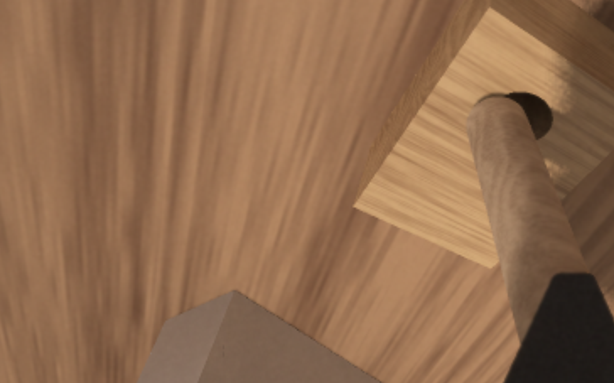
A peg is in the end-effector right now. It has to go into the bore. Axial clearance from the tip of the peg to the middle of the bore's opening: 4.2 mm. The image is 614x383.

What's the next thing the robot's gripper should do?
Swing the peg's rear end 12.1 deg left and 11.6 deg farther from the camera, pivoting on its leading end. Move the peg 6.0 mm right. Then guide it straight in.
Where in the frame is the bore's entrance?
[522, 118]
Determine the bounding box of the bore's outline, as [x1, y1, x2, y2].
[491, 91, 552, 142]
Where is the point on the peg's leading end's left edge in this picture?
[466, 125]
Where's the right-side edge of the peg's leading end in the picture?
[527, 126]
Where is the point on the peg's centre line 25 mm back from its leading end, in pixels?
[514, 180]
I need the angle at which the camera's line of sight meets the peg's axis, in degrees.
28.9
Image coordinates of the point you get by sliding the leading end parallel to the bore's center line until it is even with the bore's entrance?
[498, 115]
